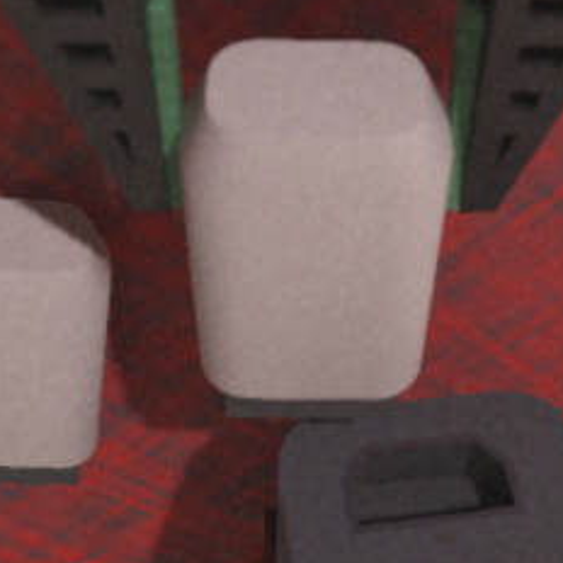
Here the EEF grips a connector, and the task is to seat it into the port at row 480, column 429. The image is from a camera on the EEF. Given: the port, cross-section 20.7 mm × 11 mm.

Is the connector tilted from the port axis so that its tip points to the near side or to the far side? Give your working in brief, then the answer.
Tip at x=310, y=382
50 mm back along its center line: x=316, y=92
If it were straight, that would be at x=331, y=63
The difference has a component of 29.4 px to the near side
At about 6.68 px/mm, that's 29.4 / 6.68 = 4.4 mm
Its rear end leans asin(4.4 / 50) = 5° that way, so its tip points to the far side
Final answer: Far side
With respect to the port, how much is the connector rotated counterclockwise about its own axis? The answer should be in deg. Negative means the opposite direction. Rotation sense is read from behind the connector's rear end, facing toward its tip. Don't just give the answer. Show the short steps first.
Across its tip, its midline runs from x=228, y=381 to x=392, y=382
Matched to the port, that would run from x=228, y=391 to x=390, y=373
So it's rolled about 8° clockwise
Final answer: -8
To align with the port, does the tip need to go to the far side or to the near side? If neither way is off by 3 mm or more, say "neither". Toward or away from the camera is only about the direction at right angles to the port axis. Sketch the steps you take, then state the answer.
Tip at x=310, y=382, port at x=429, y=480
Gap along the axis ≈ 11.6 mm
Pushed straight in, it lands at x=307, y=434
Its miss has a component of 29.7 px to the far side
Scale that way ≈ 6.3 px/mm
Offset = 29.7 / 6.3 = 4.7 mm
Final answer: Near side
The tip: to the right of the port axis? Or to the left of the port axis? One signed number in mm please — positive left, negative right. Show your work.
Tip at x=310, y=382, port at x=429, y=480
Gap along the axis ≈ 11.6 mm
Pushed straight in, it lands at x=307, y=434
Its miss has a component of 127.8 px left
Scale that way ≈ 7.65 px/mm
Offset = 127.8 / 7.65 = 16.7 mm
Final answer: 16.7
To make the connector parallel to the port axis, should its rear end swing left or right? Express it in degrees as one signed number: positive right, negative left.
1
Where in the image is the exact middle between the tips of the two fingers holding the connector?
x=314, y=197
